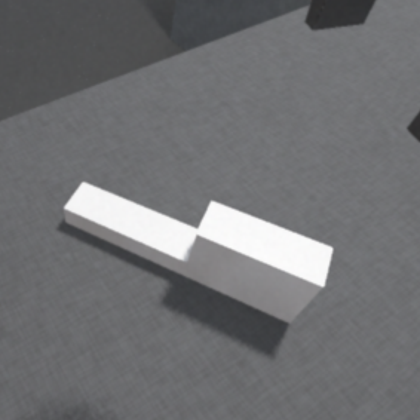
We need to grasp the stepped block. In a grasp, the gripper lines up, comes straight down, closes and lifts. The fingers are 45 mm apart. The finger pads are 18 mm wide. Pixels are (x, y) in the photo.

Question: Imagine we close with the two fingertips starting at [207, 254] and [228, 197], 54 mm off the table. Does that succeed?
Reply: No
